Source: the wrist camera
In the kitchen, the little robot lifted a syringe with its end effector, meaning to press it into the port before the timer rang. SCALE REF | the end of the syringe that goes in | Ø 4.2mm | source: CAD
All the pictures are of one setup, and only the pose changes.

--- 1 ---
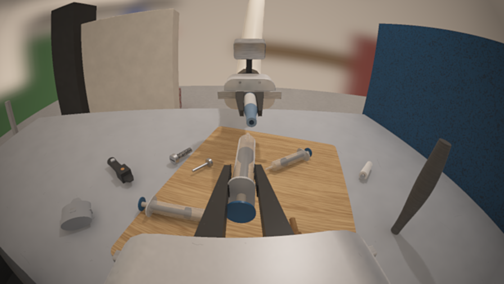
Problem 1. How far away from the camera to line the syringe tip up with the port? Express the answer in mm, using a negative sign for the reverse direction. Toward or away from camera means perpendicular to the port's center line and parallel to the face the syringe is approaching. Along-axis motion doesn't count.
-2
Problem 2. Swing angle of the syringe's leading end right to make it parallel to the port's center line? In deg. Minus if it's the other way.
-3
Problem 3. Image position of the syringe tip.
[247, 134]
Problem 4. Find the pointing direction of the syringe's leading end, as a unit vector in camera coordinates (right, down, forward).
[0.03, -0.47, 0.88]

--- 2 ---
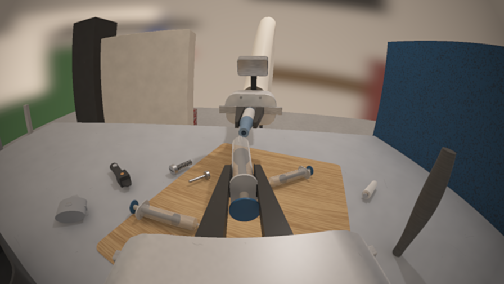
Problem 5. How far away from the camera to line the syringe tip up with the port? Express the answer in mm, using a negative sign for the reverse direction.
3
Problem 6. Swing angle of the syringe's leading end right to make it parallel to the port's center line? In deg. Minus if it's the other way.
9
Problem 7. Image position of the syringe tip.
[240, 136]
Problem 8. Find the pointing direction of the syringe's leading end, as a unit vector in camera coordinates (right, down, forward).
[-0.08, -0.43, 0.90]

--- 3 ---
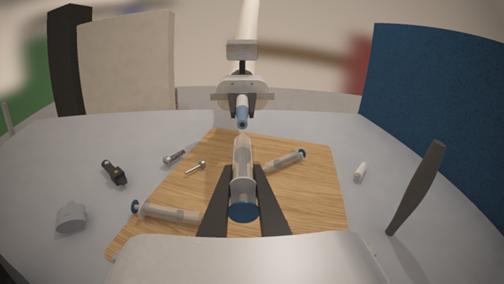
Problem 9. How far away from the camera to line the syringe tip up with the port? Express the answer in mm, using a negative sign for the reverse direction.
0
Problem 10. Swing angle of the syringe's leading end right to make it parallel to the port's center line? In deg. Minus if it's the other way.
0
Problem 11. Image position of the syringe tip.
[242, 134]
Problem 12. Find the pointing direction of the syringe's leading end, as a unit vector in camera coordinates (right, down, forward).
[-0.05, -0.47, 0.88]

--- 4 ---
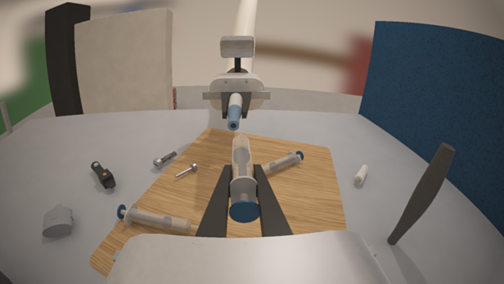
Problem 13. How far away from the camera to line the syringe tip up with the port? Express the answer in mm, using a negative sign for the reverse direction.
-7
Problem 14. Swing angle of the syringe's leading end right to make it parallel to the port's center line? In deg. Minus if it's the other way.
1
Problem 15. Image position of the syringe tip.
[240, 134]
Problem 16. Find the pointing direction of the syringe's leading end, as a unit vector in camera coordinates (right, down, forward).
[-0.07, -0.46, 0.88]

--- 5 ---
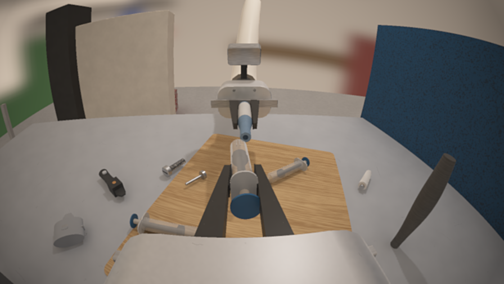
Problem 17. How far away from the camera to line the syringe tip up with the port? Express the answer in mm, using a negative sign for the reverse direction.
0
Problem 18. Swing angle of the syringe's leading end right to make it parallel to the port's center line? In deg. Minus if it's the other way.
4
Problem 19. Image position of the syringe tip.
[237, 140]
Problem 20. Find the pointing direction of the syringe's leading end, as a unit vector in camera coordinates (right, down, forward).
[-0.11, -0.37, 0.92]

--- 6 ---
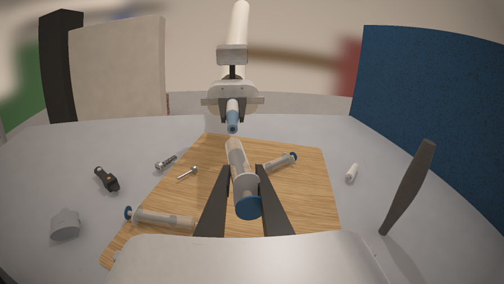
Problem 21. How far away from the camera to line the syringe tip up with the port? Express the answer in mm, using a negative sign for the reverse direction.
0
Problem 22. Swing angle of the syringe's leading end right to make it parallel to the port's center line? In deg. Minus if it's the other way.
6
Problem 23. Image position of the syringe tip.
[231, 138]
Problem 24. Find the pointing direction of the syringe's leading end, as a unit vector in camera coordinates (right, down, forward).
[-0.20, -0.40, 0.89]

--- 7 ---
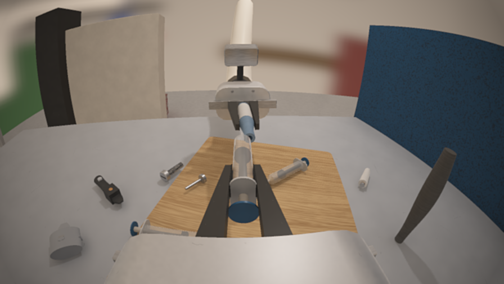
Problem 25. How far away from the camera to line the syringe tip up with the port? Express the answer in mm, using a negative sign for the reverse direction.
7
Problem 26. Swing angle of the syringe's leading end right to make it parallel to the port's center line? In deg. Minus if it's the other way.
-3
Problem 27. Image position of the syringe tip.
[242, 134]
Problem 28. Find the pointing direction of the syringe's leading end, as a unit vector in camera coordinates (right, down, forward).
[-0.05, -0.47, 0.88]

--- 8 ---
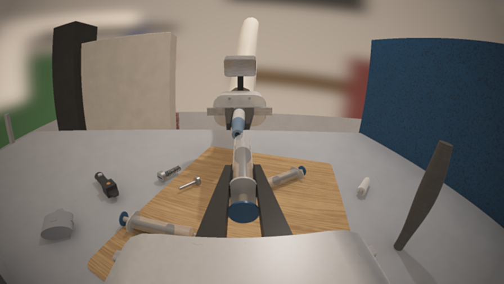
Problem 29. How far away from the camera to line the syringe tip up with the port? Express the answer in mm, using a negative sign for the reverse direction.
5
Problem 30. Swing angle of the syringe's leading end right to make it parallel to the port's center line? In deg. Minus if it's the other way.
1
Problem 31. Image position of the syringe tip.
[242, 134]
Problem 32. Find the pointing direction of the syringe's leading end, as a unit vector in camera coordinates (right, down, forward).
[-0.05, -0.47, 0.88]
